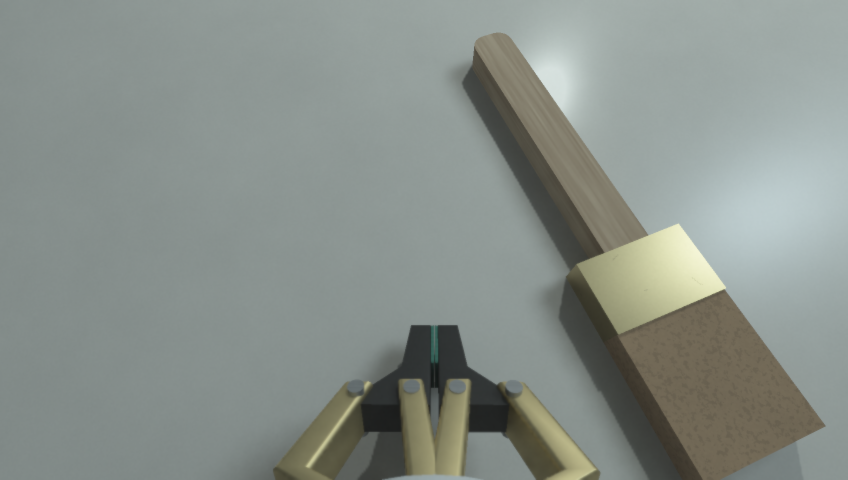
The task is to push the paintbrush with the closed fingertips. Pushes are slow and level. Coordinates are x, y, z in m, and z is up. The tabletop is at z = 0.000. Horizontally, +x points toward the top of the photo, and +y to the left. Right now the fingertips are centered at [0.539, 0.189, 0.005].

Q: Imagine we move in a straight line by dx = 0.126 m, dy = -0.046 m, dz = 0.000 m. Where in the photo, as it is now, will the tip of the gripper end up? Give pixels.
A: [530, 63]

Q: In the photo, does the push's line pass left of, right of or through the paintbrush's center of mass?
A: Left of it

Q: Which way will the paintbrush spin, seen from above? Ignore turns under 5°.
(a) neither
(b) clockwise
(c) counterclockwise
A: b
